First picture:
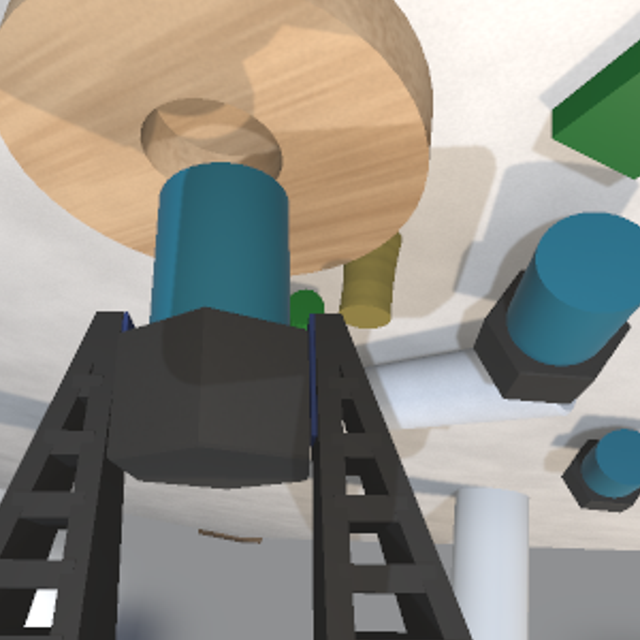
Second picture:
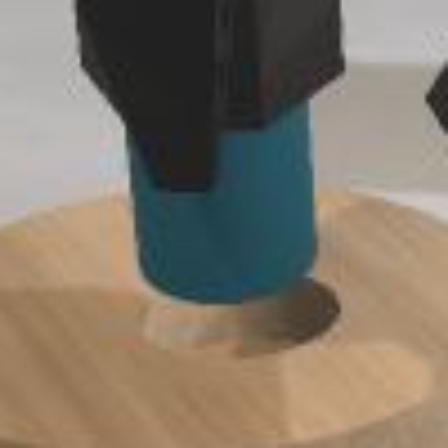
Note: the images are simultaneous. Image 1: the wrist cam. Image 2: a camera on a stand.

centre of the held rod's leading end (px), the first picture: (224, 206)
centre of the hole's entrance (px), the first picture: (211, 154)
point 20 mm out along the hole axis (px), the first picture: (190, 249)
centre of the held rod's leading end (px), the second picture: (228, 254)
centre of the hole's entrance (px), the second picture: (239, 313)
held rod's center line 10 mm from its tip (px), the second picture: (223, 190)
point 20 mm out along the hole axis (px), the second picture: (231, 175)
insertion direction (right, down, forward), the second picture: [-0.04, 0.91, 0.40]
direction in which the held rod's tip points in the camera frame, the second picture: [-0.06, 0.85, 0.53]
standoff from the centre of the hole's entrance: 10.6 mm
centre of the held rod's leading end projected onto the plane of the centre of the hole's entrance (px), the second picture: (232, 327)
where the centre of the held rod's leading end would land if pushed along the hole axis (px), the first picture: (234, 156)

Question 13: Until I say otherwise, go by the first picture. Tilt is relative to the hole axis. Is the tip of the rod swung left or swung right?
It's swung left.

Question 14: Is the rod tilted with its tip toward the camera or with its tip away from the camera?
It's tilted 3° with its tip away from the camera.

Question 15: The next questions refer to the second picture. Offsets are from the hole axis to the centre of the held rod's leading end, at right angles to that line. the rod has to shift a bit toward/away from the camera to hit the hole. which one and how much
away, 4.1 mm
